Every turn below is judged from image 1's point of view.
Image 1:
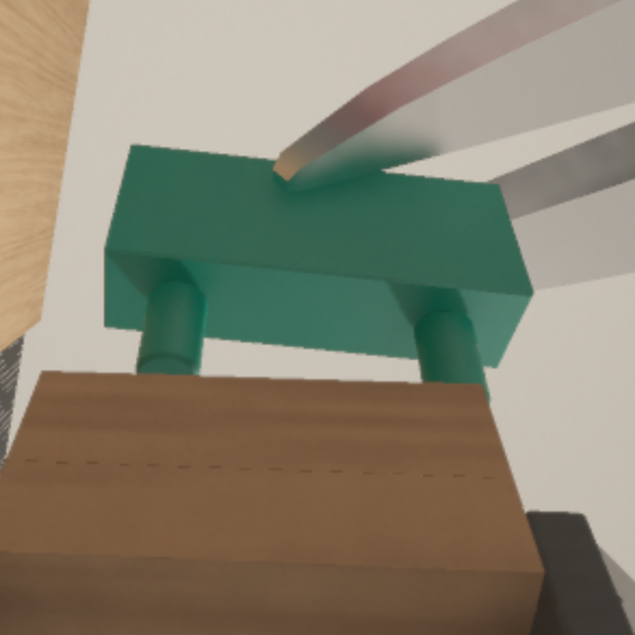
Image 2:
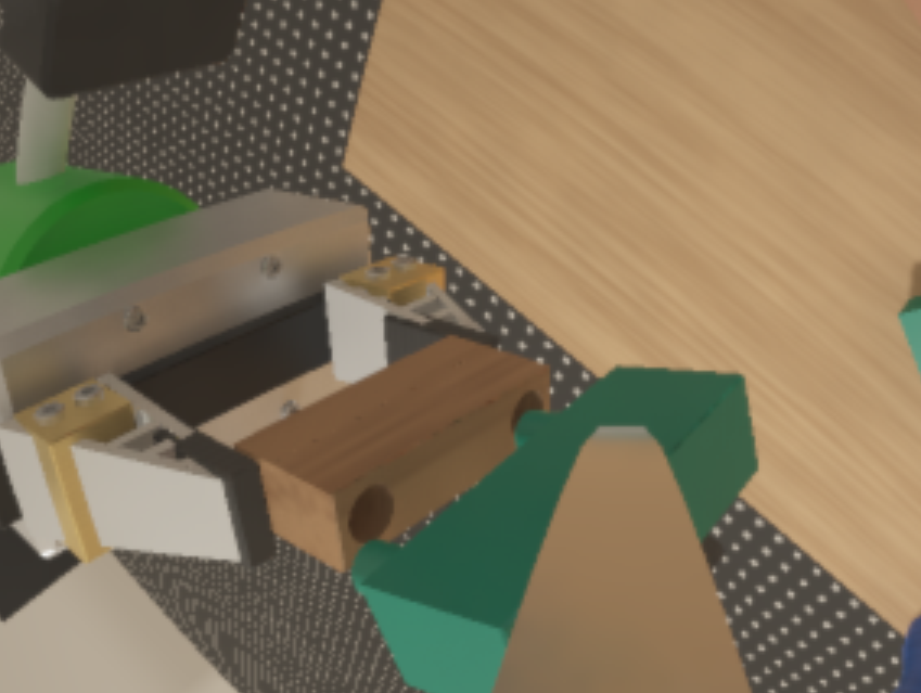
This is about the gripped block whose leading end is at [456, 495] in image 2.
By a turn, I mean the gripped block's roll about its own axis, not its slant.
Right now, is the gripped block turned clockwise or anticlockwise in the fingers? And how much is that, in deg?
6.4° clockwise
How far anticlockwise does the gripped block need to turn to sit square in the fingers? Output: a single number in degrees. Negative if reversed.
6.4
